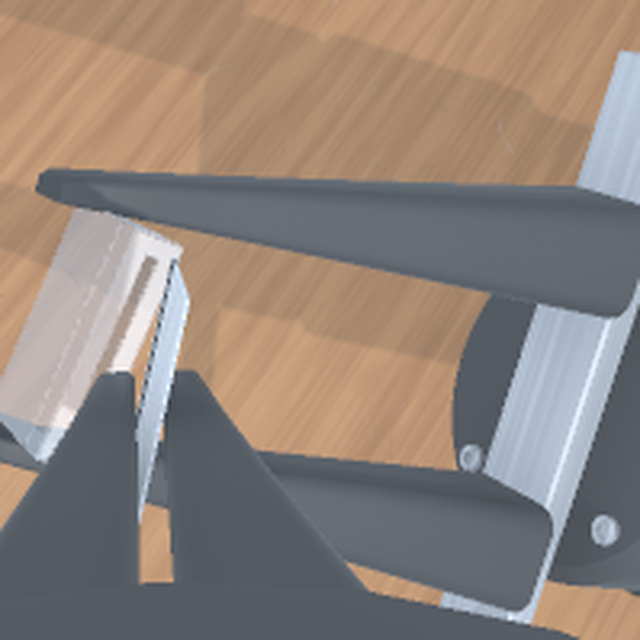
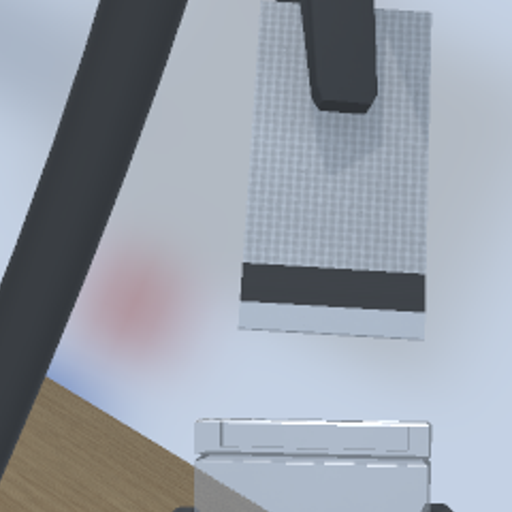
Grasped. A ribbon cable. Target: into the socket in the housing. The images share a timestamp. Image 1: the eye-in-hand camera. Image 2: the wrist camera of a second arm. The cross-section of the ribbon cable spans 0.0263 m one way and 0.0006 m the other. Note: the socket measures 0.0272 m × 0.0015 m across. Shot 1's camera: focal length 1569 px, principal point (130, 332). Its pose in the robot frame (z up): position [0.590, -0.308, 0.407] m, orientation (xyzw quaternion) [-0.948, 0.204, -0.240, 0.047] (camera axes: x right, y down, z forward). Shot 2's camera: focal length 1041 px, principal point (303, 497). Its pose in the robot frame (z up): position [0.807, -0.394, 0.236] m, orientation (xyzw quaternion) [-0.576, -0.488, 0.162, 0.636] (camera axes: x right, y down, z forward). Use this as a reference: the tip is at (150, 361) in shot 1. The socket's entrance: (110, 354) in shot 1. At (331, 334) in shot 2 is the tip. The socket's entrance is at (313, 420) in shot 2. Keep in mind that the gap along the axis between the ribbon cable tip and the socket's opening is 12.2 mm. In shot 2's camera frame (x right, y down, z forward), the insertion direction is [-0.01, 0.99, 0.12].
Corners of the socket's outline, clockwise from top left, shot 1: (147, 256), (157, 260), (74, 449), (64, 446)
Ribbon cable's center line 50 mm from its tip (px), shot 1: (155, 435)
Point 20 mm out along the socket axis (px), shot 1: (164, 395)
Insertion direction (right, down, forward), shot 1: [-0.33, -0.23, 0.91]
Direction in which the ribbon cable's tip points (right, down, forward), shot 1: [0.01, -0.12, 0.99]
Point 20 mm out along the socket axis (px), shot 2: (315, 278)
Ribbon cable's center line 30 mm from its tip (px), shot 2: (340, 145)
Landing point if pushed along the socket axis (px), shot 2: (330, 420)
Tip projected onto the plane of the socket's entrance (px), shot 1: (118, 337)
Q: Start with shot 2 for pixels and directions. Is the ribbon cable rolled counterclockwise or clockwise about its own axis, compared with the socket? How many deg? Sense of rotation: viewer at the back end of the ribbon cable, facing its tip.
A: Counterclockwise, 11°
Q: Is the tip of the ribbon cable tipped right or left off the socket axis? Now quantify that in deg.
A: Left, 2°
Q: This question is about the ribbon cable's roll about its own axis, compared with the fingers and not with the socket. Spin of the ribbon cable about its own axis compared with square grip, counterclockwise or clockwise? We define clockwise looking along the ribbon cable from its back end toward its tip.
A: Clockwise
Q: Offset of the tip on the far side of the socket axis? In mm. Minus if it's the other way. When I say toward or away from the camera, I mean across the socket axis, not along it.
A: -0.5
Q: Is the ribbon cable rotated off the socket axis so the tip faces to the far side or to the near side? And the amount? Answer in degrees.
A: Near side, 21°
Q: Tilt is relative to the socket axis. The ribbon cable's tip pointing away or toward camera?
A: toward
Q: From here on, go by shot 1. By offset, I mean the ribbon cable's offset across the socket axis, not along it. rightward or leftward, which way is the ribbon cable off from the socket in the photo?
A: rightward
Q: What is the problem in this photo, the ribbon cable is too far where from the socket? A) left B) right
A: B
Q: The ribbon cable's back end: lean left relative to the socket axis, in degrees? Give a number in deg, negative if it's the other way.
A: +19
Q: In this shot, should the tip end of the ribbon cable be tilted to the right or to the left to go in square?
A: It should be tilted to the left.
